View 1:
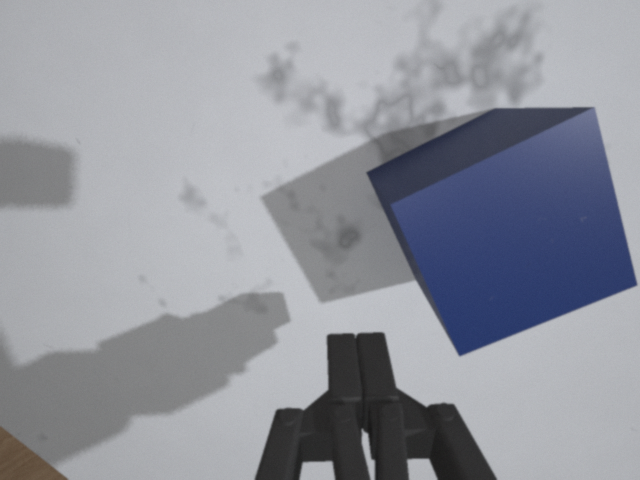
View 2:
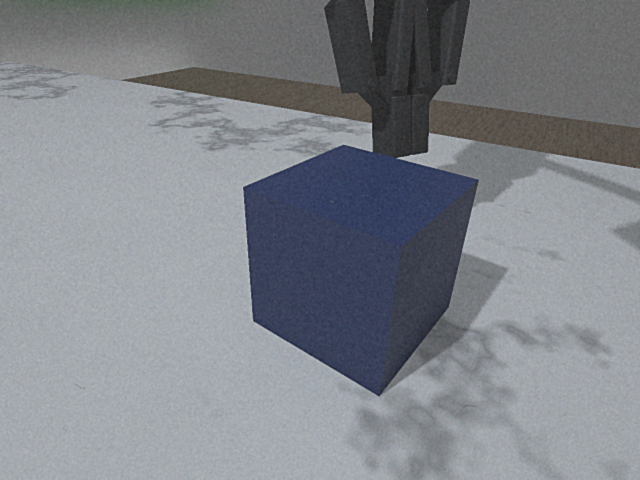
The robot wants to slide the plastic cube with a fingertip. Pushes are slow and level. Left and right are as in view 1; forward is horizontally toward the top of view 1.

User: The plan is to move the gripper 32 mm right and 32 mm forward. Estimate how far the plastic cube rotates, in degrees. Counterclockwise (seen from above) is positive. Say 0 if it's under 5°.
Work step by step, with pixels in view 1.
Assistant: The push goes from (355, 349) to (455, 269).
In view 1, it goes mostly right.
The center of mass is at (478, 219). Projected to the push's height, it's at (503, 236).
The push's line passes through the center of mass.
Pushing right, through the center of mass, slides it with almost no turn.
Answer: 0

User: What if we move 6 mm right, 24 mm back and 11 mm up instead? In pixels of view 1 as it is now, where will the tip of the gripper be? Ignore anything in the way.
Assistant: (373, 426)

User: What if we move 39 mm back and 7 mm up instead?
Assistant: (353, 448)
